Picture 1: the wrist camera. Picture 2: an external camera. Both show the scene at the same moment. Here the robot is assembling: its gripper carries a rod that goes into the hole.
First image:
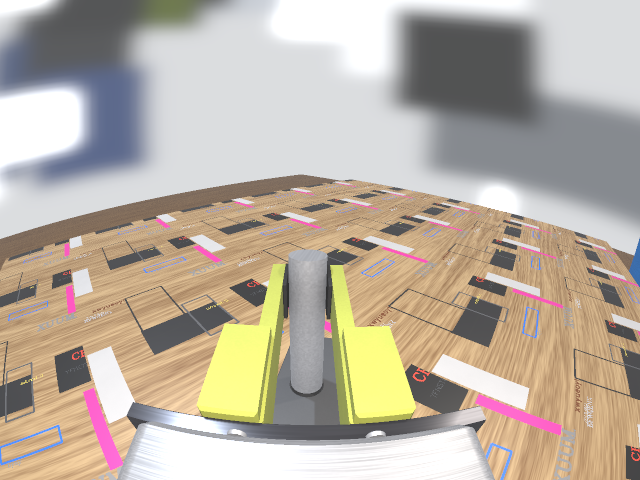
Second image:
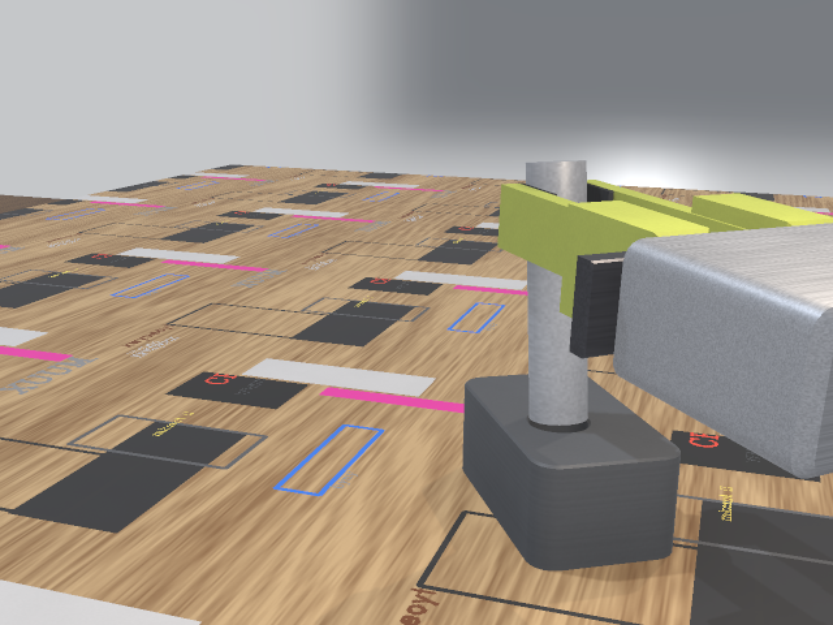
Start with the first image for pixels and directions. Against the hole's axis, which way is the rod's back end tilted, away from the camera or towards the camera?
Away
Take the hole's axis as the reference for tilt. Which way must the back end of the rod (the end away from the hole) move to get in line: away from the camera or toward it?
Toward it
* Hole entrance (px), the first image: (306, 384)
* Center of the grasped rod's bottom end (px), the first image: (306, 382)
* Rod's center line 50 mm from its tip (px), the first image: (307, 313)
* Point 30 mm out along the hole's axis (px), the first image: (306, 349)
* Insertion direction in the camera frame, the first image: [-0.03, 0.93, 0.36]
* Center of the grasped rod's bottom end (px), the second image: (558, 417)
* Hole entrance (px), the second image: (558, 420)
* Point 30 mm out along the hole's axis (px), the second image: (563, 332)
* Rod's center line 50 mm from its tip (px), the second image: (557, 264)
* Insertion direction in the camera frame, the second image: [-0.01, 0.97, 0.26]
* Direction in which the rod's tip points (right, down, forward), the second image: [0.03, 0.99, 0.16]
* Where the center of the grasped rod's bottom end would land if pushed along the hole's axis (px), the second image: (558, 420)
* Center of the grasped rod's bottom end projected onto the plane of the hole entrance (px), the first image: (306, 384)
